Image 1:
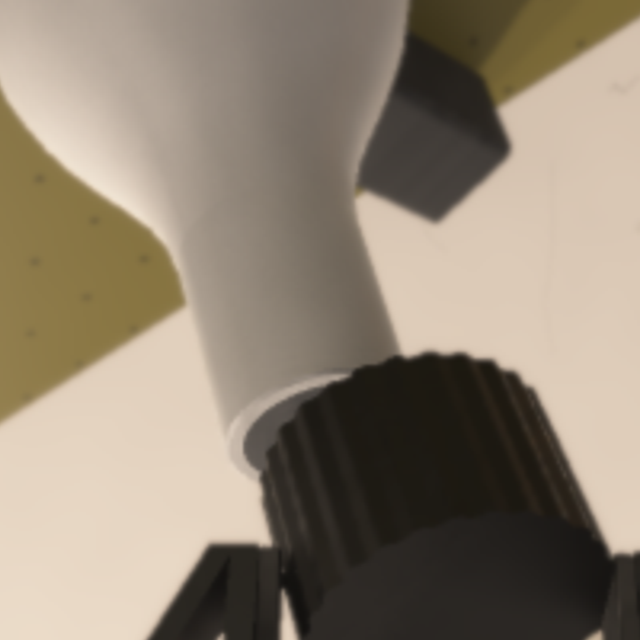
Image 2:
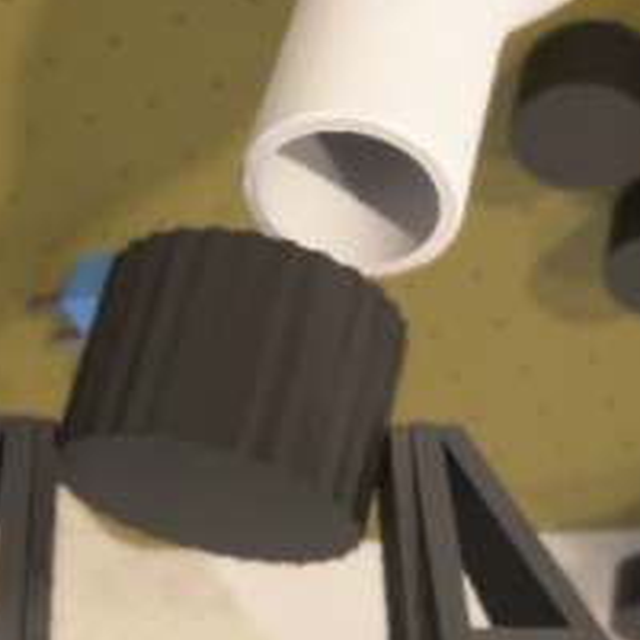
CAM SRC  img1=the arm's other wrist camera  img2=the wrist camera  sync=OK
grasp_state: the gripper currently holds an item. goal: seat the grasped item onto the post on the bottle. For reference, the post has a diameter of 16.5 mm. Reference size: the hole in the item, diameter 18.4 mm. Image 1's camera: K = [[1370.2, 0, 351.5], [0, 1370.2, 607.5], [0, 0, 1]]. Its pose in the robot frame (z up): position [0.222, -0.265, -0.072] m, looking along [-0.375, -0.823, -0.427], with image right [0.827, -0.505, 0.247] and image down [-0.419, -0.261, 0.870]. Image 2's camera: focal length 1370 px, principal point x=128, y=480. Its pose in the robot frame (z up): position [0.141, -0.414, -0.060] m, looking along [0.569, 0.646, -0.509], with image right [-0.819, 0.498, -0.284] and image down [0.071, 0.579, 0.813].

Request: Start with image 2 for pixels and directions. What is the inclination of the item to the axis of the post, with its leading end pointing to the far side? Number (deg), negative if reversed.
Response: -12
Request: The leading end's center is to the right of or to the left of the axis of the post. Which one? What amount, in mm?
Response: left, 4.2 mm
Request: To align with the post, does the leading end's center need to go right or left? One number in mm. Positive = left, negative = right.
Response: -4.2
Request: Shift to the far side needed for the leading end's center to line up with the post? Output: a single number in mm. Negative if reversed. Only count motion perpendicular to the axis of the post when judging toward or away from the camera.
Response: -5.6
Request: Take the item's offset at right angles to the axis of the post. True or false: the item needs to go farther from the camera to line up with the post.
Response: False
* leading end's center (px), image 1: x=405, y=466
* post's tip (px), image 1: x=323, y=433
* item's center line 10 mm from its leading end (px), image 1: x=440, y=563
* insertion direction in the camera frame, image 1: [-0.25, -0.87, 0.43]
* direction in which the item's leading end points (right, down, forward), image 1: [-0.23, -0.76, 0.60]
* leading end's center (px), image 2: x=255, y=311
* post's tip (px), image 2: x=347, y=201
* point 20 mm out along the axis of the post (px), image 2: x=286, y=416
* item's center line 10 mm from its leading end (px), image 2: x=223, y=432
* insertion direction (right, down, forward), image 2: [0.28, -0.81, 0.51]
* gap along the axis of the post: 7.8 mm
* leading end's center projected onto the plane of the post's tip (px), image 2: x=279, y=235
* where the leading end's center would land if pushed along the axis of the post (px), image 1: x=379, y=385
